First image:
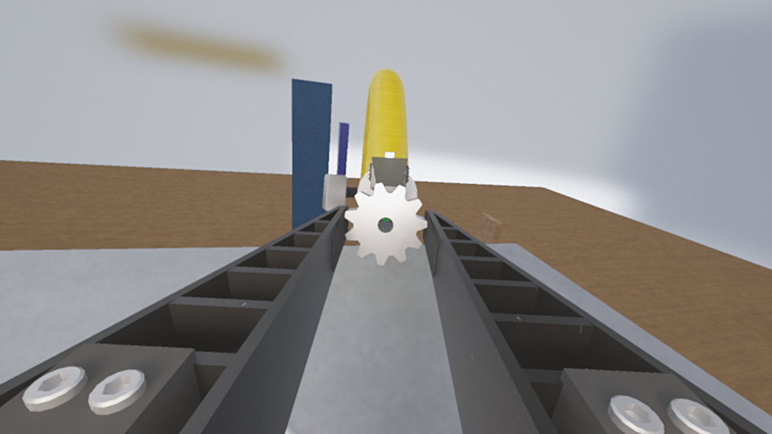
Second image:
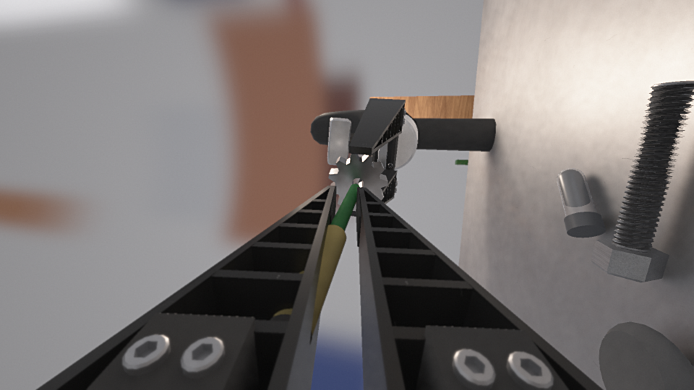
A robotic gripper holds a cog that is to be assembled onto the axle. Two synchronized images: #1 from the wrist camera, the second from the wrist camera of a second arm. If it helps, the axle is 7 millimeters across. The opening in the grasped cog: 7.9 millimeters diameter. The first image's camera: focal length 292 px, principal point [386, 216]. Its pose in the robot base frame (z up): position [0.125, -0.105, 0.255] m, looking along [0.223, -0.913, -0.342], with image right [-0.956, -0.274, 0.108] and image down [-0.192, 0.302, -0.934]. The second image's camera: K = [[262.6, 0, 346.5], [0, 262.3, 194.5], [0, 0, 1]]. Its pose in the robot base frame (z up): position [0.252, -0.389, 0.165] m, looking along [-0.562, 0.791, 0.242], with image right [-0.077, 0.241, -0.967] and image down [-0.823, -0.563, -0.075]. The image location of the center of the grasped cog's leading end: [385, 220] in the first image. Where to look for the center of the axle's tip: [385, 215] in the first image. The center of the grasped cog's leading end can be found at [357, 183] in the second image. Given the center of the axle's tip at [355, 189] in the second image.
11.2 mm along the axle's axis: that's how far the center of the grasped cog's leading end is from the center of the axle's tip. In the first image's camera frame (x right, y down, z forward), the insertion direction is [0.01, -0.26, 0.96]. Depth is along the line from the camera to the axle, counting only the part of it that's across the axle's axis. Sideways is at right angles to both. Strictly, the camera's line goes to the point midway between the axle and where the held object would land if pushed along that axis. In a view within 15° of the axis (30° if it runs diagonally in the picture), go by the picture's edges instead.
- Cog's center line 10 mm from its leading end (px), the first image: [385, 223]
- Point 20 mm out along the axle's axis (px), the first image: [385, 225]
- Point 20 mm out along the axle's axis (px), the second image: [359, 180]
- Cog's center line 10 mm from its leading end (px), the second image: [357, 179]
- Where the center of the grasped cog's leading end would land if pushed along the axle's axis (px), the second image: [355, 189]
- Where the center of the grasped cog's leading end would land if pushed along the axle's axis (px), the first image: [385, 215]
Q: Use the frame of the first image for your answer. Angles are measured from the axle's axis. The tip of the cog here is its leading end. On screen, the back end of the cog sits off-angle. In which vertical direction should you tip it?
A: Down
